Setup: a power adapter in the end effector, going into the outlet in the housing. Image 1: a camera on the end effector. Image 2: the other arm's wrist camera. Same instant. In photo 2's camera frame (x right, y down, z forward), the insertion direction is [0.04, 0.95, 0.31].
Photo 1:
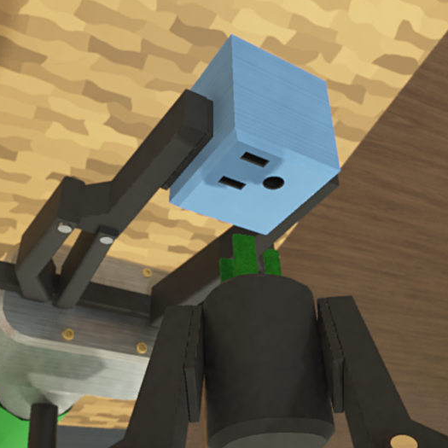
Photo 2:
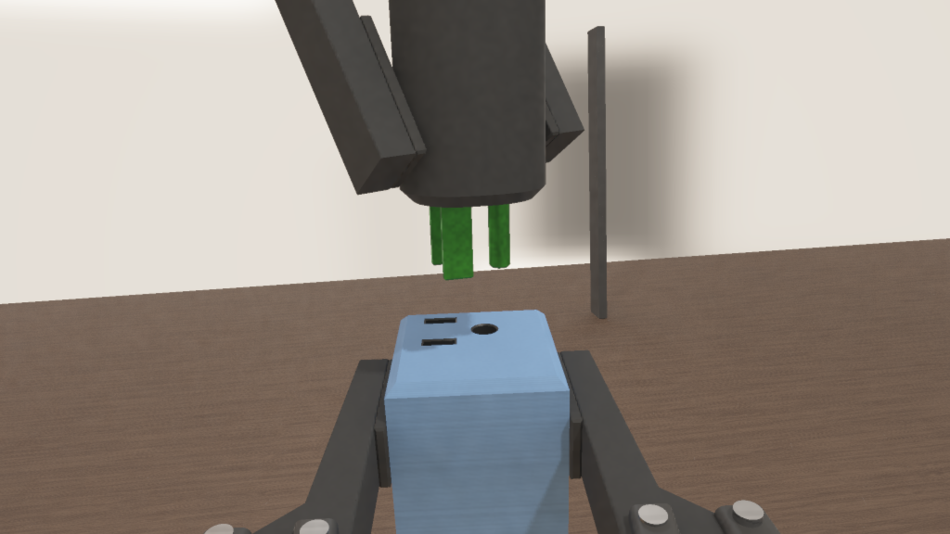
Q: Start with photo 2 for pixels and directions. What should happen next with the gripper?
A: Swing the power adapter's rear end 3° closer to the camera, pivoting on its tip. Roll it 13° clockwise, as seen from its rear end. Move the power adapter 3.8 mm left and 10.4 mm farther from the camera. Then guide it straight in.

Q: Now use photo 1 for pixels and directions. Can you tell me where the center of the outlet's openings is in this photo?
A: [257, 177]

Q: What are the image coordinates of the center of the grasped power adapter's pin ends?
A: [252, 249]

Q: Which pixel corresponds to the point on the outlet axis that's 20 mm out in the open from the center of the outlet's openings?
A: [261, 231]

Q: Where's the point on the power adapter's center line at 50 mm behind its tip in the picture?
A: [269, 414]

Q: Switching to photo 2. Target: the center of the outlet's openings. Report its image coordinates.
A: [460, 330]

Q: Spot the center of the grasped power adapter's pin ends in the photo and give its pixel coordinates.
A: [474, 268]

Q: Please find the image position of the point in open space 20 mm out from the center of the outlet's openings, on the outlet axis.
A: [457, 252]

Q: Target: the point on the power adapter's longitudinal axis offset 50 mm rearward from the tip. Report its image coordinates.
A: [467, 30]

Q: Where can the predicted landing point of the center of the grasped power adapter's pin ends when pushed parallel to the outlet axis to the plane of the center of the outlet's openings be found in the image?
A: [477, 347]

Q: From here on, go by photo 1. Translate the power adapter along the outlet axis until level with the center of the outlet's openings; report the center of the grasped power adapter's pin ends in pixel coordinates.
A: [249, 198]
